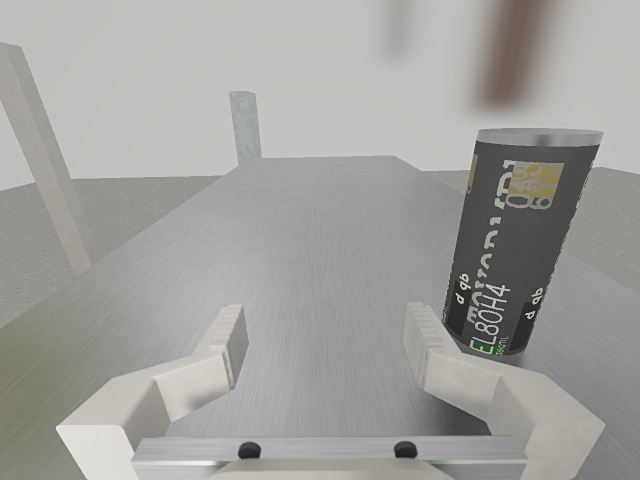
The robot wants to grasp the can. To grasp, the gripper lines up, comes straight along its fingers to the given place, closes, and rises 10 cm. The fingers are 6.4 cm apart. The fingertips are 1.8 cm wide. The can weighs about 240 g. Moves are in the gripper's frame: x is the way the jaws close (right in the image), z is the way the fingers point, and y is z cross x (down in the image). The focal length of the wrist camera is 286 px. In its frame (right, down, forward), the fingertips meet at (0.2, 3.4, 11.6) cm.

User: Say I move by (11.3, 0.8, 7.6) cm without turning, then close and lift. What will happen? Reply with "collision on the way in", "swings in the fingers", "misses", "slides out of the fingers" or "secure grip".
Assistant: secure grip

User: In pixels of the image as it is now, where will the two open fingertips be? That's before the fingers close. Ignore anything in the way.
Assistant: (447, 253) and (547, 252)
